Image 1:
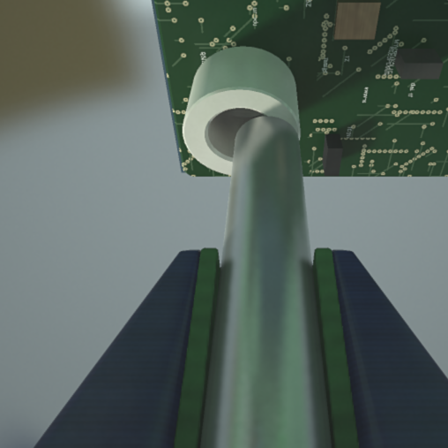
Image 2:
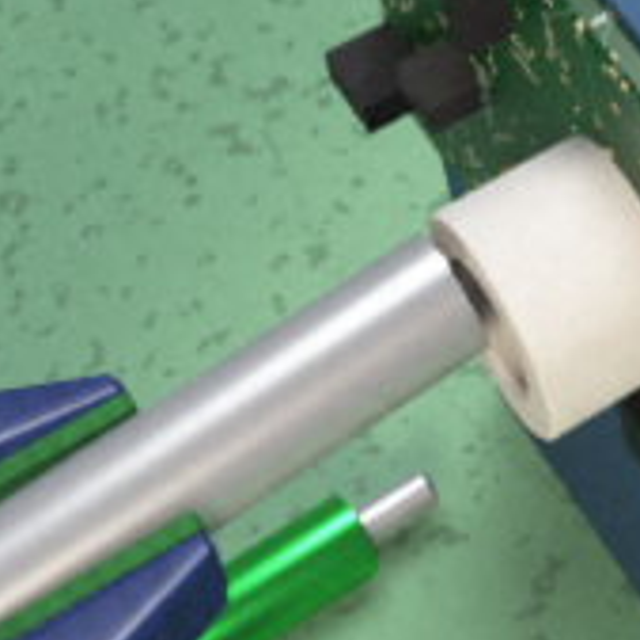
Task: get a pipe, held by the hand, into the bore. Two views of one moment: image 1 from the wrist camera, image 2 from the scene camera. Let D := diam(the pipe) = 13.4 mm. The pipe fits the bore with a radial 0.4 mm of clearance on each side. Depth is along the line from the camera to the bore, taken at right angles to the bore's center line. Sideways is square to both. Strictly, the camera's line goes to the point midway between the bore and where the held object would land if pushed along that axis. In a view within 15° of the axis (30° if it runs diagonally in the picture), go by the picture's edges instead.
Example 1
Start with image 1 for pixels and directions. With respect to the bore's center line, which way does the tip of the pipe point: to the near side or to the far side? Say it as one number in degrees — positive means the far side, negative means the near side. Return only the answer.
6
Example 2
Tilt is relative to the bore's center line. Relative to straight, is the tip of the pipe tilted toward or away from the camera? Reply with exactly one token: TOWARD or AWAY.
AWAY
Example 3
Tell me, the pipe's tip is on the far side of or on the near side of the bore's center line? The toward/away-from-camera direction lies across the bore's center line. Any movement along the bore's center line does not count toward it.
Far side
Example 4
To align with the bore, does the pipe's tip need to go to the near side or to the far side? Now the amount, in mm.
Near side, 0.8 mm
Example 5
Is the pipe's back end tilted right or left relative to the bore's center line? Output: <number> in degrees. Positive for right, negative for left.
0
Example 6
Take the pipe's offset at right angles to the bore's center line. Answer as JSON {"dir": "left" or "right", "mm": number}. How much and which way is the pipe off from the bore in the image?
{"dir": "right", "mm": 5.4}
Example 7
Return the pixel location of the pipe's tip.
(267, 143)
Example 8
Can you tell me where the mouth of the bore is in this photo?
(241, 136)
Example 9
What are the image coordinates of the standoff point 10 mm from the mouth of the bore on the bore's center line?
(239, 171)
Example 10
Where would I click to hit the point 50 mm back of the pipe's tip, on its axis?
(266, 418)
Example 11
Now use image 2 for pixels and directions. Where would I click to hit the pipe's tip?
(454, 289)
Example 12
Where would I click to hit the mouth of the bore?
(489, 328)
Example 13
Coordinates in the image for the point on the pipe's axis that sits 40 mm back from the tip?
(81, 535)
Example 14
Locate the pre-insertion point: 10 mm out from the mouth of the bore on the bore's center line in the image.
(397, 381)
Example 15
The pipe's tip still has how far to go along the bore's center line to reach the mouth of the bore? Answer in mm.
0.8 mm
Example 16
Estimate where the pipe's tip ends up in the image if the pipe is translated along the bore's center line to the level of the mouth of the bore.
(461, 285)
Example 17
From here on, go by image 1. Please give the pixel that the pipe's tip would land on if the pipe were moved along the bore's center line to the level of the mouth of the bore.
(267, 140)
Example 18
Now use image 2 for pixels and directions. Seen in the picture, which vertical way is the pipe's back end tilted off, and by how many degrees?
Down, 4°
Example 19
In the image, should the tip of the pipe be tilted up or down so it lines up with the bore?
down
